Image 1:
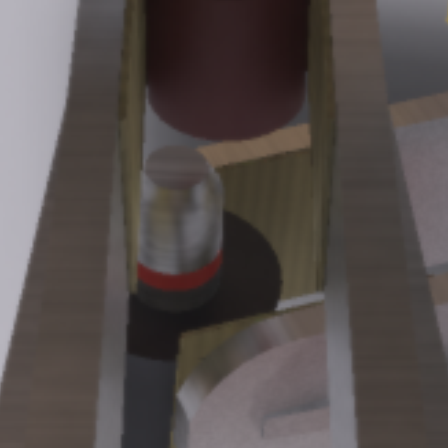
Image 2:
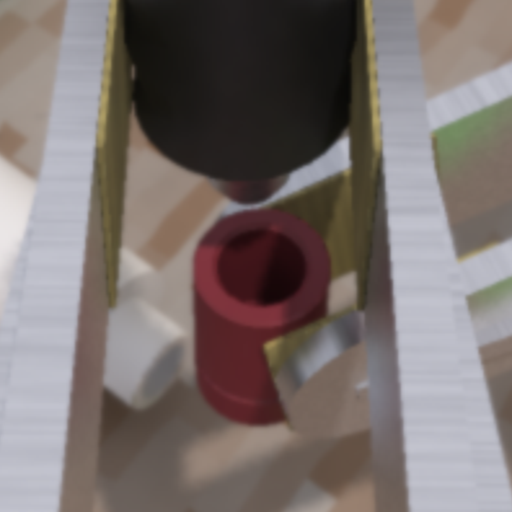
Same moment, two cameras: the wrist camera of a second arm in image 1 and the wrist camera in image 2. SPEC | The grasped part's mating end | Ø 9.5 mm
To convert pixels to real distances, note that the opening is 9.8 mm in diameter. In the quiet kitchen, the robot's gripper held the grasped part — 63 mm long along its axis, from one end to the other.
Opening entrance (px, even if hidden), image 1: (226, 92)
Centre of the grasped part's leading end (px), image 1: (176, 167)
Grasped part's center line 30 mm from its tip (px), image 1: (173, 370)
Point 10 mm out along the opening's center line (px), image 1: (225, 172)
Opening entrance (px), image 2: (261, 263)
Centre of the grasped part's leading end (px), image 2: (249, 180)
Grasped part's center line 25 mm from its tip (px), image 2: (241, 26)
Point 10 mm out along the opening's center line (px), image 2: (263, 211)
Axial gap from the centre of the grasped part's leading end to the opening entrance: 9.1 mm
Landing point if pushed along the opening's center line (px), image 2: (248, 228)
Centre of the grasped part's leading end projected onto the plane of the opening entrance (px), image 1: (175, 94)
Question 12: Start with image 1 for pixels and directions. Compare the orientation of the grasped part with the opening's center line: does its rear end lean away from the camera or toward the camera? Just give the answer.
Away
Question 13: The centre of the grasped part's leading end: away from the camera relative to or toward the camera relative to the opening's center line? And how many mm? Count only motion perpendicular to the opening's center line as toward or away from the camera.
Toward, 0.3 mm
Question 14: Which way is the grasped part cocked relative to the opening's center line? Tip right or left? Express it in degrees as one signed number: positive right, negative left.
1
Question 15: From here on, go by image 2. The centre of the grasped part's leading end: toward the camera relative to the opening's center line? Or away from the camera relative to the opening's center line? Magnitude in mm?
Away, 4.5 mm
